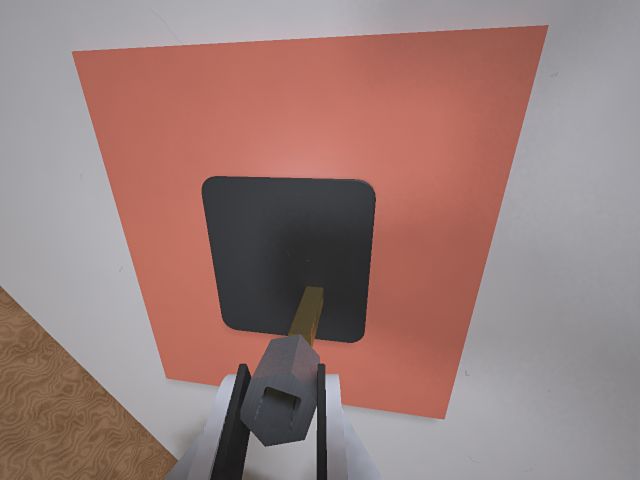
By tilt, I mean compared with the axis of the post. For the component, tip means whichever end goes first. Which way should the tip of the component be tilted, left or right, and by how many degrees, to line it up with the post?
Right, 2 degrees
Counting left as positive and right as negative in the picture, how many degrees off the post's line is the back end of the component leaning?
-2°
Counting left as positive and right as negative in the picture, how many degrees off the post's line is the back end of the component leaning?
-2°
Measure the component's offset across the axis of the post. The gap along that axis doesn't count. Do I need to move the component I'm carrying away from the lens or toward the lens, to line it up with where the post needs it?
I need to move it away from the lens.
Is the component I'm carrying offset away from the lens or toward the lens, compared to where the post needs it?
It's offset toward the lens.
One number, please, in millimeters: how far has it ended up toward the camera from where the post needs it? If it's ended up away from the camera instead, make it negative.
+4.2 mm
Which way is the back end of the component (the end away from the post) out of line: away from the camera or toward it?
Toward it
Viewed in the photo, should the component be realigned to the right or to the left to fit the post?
Right
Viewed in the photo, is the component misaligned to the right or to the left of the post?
Left
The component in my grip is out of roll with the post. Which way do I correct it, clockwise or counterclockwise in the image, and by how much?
Counterclockwise, by 17°.
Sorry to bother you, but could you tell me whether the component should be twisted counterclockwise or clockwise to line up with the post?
Counterclockwise
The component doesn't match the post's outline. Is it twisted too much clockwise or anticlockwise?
clockwise
